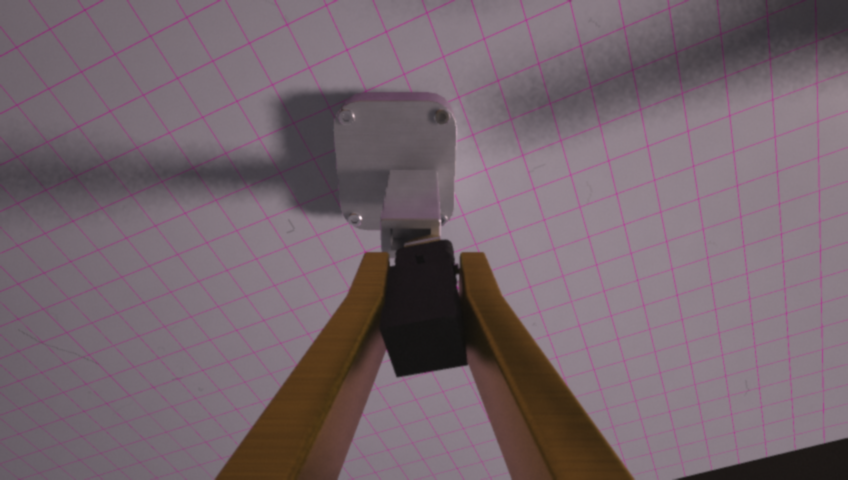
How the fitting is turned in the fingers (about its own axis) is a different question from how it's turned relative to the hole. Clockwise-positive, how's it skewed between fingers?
-13°
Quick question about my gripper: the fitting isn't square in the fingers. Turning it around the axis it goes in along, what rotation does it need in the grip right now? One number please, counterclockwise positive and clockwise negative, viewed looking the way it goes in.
-13°
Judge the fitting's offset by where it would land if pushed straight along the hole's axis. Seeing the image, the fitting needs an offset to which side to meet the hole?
The left
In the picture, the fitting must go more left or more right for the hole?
More left
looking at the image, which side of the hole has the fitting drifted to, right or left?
right
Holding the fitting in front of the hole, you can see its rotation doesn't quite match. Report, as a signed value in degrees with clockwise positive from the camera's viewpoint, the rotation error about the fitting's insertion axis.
-13 degrees
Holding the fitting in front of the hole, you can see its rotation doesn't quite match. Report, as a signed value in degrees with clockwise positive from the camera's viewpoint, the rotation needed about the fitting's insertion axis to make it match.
+13 degrees
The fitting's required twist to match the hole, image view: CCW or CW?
CW
